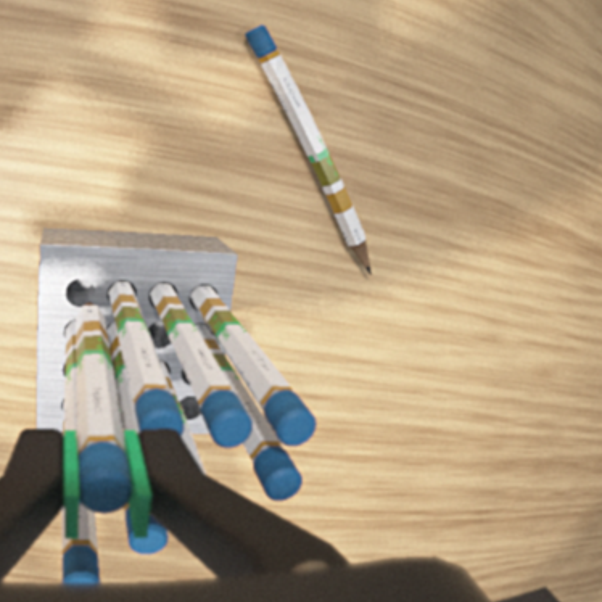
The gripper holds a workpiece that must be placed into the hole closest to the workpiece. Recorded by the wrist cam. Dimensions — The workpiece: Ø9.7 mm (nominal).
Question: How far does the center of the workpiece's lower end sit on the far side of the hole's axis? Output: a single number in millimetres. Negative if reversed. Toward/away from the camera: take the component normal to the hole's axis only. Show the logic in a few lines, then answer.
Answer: Leading end at [89, 302], hole at [80, 293]
Gap along the axis ≈ 1.1 mm
Pushed straight in, it lands at [88, 301]
Its miss has a component of 9.4 px away from the camera
Scale that way ≈ 2.6 px/mm
Offset = 9.4 / 2.6 = 3.6 mm
Answer: +3.6
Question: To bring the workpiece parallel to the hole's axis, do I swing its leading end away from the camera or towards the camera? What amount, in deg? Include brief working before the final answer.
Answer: If it were straight, the workpiece would be seen about 18° from end-on
It's seen about 16° from end-on
Its back end leans 18 - 16 = 2° towards the camera, so its leading end points away from the camera
Answer: towards, 2 degrees
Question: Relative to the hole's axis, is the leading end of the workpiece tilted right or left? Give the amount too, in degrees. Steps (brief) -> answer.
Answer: Leading end at [89, 302]
50 mm back along its center line: [93, 351]
If it were straight, that would be at [94, 355]
The difference has a component of 1.4 px left
At about 3.49 px/mm, that's 1.4 / 3.49 = 0.4 mm
Its back end leans asin(0.4 / 50) = 0° that way
Answer: 0 degrees
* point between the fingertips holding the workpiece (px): [99, 448]
